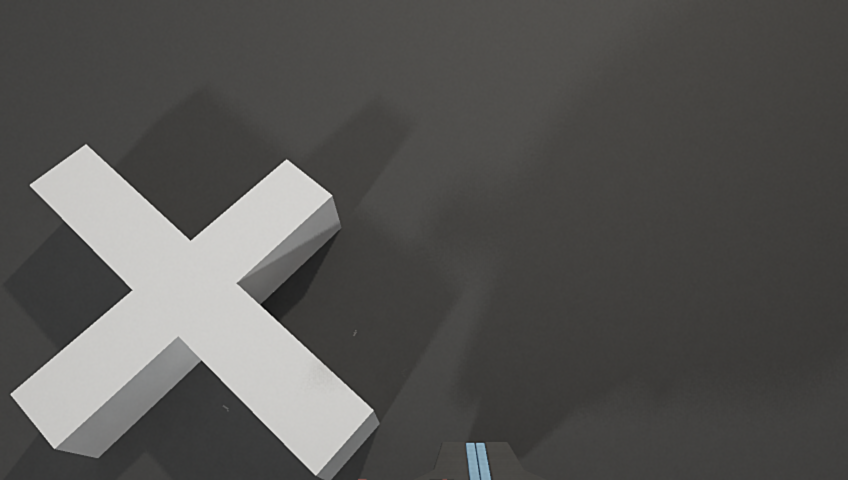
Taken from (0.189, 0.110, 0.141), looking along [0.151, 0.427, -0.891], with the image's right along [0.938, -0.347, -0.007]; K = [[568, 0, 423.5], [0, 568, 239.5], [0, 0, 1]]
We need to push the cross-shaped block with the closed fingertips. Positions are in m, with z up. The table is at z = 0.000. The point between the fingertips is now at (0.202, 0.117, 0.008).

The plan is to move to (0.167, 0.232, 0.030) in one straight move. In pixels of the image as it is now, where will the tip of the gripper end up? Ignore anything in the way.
(185, 67)

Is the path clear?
No
